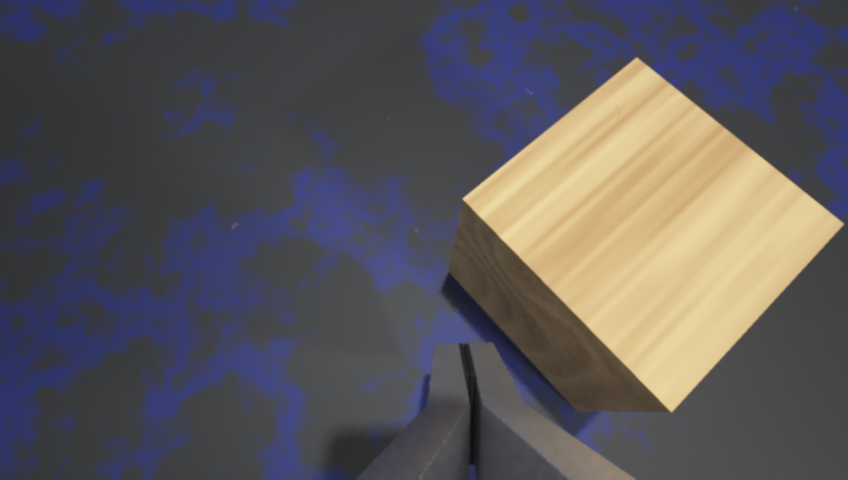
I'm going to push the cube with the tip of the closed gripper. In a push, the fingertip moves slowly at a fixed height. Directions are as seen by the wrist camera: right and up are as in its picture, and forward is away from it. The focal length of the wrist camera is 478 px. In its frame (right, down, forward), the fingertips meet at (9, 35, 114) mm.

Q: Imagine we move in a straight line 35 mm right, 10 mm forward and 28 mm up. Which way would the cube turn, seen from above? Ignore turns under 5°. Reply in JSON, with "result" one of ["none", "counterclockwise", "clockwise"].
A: {"result": "none"}

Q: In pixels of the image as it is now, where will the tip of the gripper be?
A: (595, 267)

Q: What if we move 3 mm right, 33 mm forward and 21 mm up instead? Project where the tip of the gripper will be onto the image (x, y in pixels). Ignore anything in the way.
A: (464, 284)

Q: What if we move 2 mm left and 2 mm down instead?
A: (453, 392)
